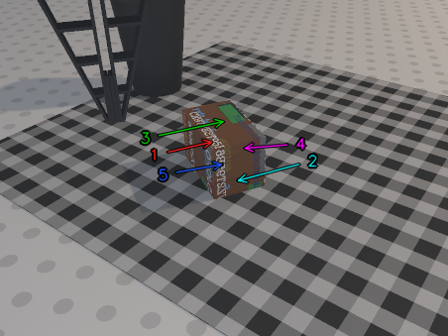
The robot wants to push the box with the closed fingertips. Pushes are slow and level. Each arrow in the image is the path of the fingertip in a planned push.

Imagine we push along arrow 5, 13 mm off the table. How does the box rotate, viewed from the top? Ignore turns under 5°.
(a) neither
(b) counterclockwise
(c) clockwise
b
